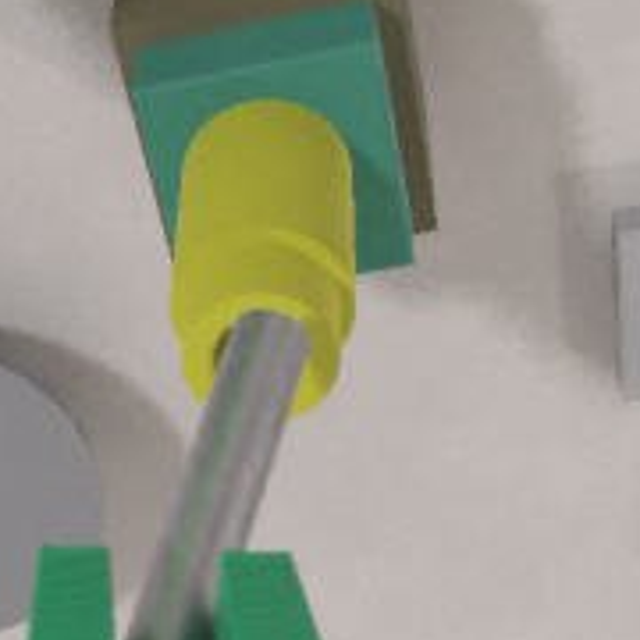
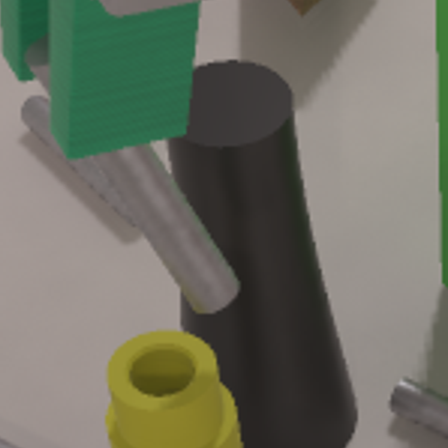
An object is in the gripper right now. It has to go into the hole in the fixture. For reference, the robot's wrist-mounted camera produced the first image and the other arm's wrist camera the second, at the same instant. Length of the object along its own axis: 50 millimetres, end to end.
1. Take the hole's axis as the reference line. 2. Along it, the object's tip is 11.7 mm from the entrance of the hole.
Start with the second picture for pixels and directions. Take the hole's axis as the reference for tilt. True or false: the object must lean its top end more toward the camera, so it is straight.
True
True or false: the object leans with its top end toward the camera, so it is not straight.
False
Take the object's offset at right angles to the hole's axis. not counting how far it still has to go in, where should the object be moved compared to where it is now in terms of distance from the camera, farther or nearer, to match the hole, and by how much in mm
nearer, 3.3 mm
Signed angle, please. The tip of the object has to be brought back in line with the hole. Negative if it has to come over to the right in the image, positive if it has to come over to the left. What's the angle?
21°
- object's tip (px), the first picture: (272, 335)
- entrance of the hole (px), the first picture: (260, 361)
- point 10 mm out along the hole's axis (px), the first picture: (258, 411)
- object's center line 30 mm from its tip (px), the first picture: (197, 560)
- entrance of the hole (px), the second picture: (161, 369)
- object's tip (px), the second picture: (215, 294)
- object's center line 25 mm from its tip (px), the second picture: (138, 178)
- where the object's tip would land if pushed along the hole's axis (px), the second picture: (224, 346)
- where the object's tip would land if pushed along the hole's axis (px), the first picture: (273, 277)
